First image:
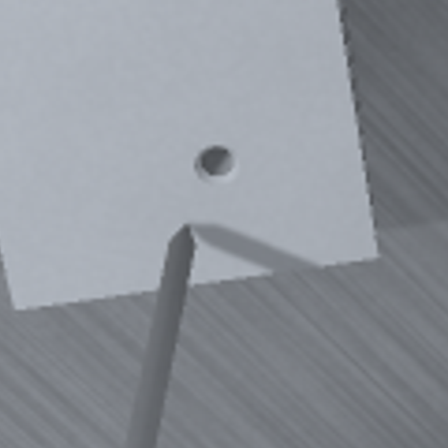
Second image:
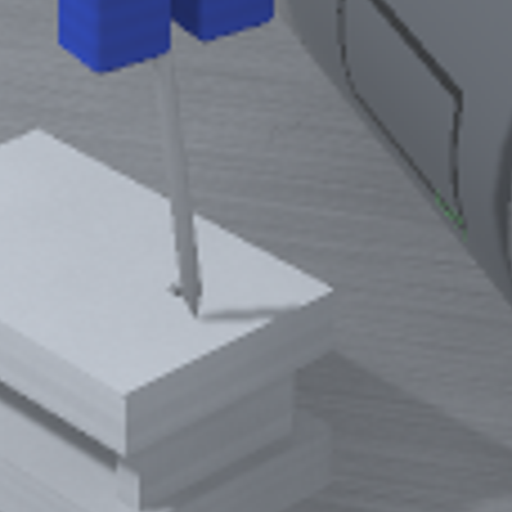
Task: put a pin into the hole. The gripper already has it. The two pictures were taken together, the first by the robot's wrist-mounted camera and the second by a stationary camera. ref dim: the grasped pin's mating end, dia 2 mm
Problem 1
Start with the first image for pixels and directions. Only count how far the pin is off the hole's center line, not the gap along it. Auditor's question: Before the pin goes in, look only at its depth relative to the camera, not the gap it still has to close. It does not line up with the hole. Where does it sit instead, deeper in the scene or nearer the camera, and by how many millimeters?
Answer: Deeper in the scene, 5 mm

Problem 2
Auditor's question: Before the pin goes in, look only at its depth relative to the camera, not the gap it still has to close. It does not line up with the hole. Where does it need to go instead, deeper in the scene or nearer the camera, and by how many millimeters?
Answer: Nearer the camera, 5 mm

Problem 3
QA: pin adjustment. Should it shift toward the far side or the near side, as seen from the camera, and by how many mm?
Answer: Near side, 5 mm

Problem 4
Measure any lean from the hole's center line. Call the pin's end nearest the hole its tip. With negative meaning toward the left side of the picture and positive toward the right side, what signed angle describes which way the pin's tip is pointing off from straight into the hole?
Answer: +6°

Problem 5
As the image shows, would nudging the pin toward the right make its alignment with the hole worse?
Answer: No

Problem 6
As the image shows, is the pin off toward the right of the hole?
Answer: No

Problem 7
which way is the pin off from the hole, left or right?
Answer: left

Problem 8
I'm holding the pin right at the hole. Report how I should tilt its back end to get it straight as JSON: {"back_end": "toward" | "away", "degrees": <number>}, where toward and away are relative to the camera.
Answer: {"back_end": "away", "degrees": 2}

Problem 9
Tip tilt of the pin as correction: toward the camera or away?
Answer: As correction, the tip should be tilted 2° toward the camera.

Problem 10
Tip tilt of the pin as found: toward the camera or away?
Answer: As found, the tip is tilted 2° away from the camera.
